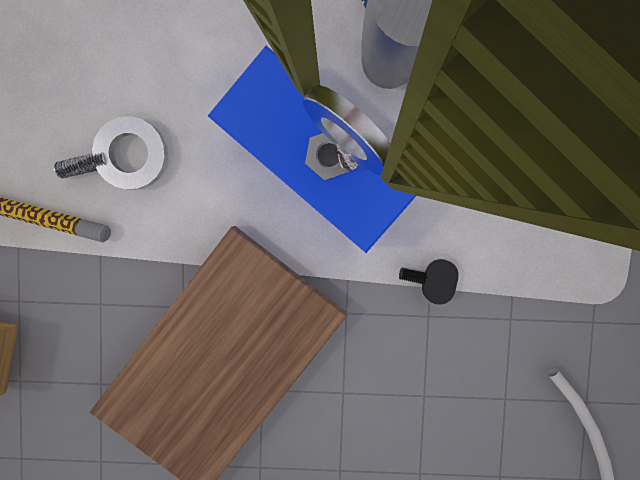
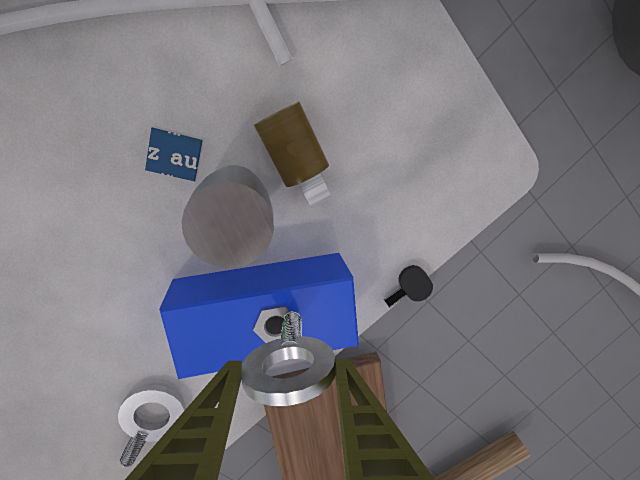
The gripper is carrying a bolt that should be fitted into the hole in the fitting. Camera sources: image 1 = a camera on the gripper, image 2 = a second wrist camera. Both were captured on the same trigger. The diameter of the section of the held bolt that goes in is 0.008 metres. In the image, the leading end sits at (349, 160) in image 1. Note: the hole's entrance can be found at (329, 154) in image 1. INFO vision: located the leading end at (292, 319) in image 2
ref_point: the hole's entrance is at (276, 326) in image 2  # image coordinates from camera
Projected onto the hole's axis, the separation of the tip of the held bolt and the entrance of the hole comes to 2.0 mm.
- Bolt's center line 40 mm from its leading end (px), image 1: (349, 125)
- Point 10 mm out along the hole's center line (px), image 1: (329, 150)
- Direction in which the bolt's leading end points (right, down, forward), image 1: [0.07, 0.05, 1.00]
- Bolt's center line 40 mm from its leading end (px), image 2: (287, 379)
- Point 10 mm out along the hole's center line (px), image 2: (277, 339)
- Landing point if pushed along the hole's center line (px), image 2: (291, 317)
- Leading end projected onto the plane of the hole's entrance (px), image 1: (348, 161)

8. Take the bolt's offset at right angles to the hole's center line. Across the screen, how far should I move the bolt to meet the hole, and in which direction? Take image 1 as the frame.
7.5 mm to the left

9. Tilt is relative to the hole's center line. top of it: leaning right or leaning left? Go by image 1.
left

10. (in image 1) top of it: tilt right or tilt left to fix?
right

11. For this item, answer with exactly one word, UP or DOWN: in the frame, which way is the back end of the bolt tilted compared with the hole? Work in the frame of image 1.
UP

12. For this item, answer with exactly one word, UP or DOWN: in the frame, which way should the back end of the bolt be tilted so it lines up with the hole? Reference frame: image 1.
DOWN

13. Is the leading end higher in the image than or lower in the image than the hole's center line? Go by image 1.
Lower

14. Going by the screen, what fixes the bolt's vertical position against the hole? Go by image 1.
Bring it higher
